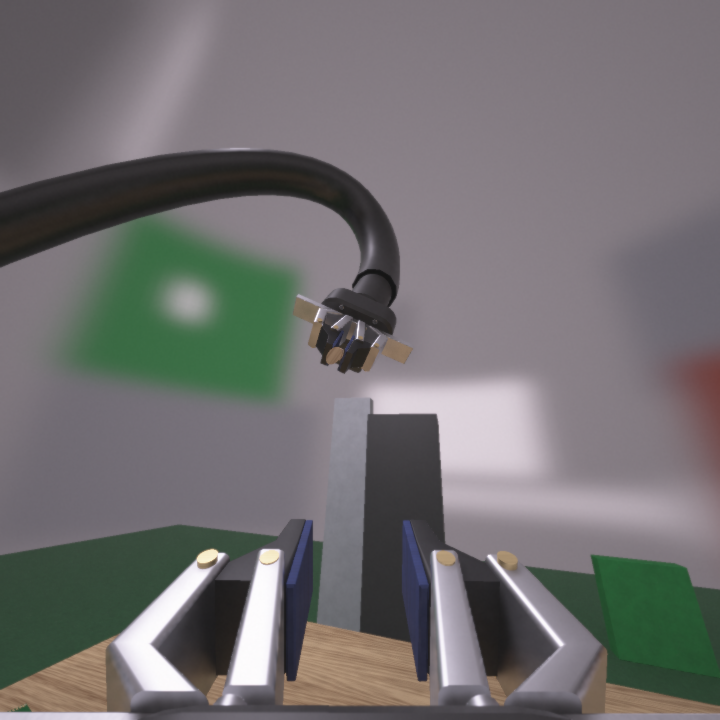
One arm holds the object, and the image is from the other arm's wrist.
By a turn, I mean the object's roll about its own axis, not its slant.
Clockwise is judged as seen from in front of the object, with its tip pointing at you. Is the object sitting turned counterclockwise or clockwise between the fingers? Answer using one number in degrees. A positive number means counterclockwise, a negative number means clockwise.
-12

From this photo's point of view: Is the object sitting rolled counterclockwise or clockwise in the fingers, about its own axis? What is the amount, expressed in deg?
Clockwise, 12 degrees

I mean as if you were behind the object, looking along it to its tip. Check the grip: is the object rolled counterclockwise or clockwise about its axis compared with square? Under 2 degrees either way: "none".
Counterclockwise
